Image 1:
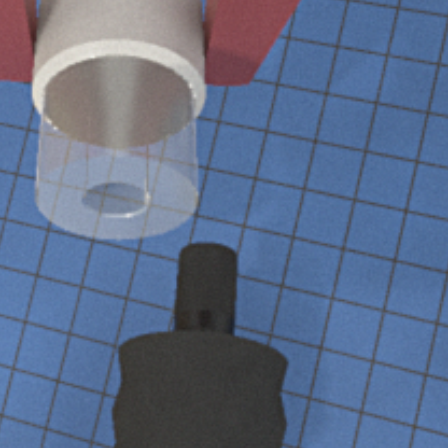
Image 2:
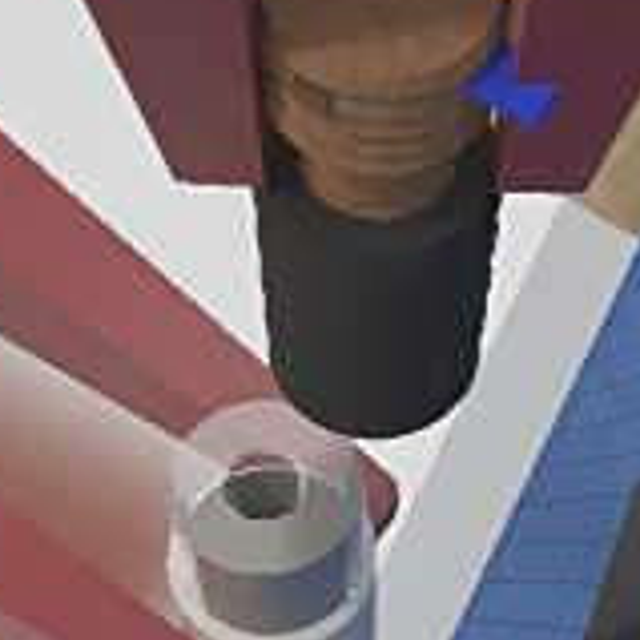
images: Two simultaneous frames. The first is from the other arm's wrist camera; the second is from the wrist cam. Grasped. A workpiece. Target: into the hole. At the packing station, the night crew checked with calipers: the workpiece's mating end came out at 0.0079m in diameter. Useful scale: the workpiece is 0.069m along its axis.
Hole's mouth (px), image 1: (116,201)
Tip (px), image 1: (208,254)
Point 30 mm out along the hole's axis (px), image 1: (111,430)
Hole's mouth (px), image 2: (264,484)
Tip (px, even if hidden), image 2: (373,405)
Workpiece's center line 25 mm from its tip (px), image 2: (375,290)
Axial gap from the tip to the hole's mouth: 4.5 mm
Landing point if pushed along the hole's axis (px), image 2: (373,426)
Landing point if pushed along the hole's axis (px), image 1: (207,224)
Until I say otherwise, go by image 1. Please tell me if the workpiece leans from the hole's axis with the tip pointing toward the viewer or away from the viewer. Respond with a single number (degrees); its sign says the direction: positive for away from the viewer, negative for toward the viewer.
-3
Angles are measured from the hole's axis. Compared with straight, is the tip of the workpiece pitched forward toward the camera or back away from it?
The tip is pitched forward toward the camera.
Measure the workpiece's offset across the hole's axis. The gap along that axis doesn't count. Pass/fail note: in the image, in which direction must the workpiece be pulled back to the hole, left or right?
Left
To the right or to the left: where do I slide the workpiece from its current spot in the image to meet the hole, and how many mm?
To the left, 12.0 mm
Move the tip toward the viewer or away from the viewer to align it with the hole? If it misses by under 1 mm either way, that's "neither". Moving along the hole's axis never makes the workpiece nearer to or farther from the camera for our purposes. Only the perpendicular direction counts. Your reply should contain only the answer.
Toward
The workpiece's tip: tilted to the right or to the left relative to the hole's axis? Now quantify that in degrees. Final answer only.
5° right
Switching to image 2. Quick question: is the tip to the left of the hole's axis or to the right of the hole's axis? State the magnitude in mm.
11.9 mm right
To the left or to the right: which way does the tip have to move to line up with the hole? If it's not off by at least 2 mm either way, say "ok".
Left
